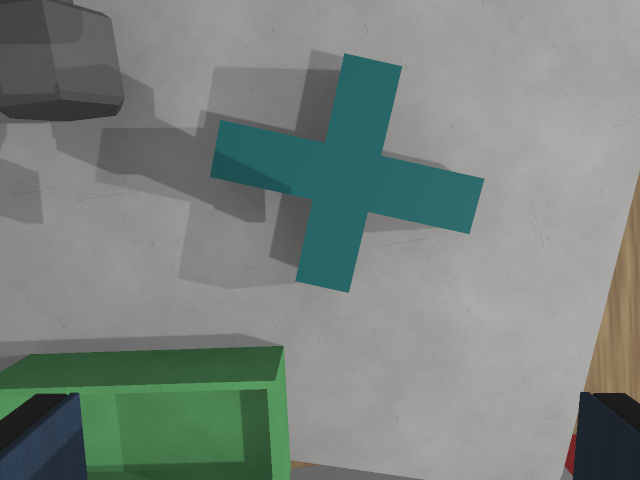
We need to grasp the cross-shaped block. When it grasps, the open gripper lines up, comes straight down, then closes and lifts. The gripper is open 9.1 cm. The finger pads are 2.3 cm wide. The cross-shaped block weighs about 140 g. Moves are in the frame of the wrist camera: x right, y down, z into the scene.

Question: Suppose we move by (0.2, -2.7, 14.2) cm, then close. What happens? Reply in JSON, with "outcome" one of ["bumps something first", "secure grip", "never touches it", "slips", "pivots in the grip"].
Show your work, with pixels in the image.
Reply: Open fingertips: (240, 262) and (413, 261)
Their height above the table: 0.8 cm
Way in: clear.
The fingers overlap it by 2.1 cm from their tips.
Width at the pads: 3.0 cm
Once gripped, the pads press on it head-on.
Weight: about 140 g
Center of mass: (345, 178), 4.6 cm horizontally from the middle of where it's gripped
The pads can hold that.
Answer: {"outcome": "secure grip"}

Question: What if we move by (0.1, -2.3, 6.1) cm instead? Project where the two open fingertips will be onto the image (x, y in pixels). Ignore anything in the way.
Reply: (190, 289) and (465, 288)

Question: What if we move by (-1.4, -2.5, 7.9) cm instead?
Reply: (166, 277) and (408, 276)

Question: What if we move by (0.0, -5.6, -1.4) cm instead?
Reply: (35, 132) and (629, 125)

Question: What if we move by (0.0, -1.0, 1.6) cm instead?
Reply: (125, 369) and (530, 368)

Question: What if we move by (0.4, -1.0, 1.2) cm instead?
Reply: (133, 372) and (556, 372)
